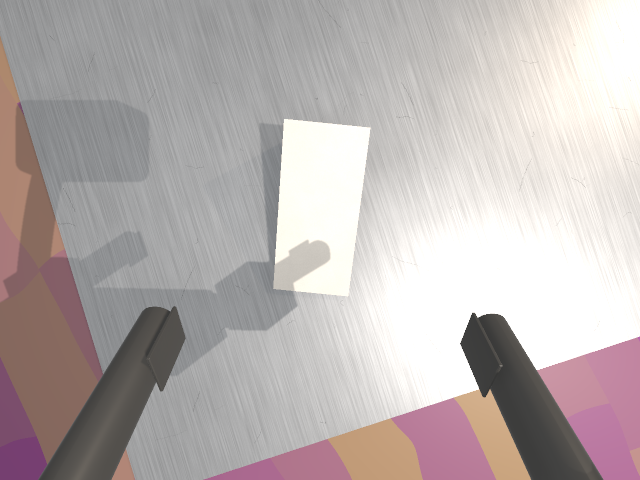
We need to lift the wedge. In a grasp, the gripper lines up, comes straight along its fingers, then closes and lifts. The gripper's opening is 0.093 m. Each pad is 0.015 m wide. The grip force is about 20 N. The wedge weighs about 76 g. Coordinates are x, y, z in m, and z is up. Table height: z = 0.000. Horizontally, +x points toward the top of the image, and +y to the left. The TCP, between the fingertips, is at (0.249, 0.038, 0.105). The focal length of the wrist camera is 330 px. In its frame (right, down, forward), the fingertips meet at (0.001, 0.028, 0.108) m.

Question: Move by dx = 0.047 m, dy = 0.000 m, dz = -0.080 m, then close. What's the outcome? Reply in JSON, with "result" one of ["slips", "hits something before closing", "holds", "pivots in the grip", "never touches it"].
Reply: {"result": "never touches it"}
